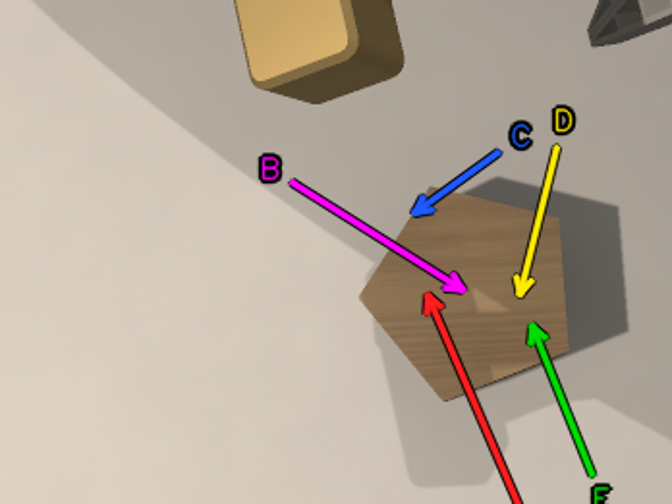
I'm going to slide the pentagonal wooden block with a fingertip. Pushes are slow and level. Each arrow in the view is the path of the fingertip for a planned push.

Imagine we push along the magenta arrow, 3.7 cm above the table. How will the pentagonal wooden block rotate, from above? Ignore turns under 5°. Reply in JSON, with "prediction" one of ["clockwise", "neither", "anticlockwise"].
{"prediction": "neither"}
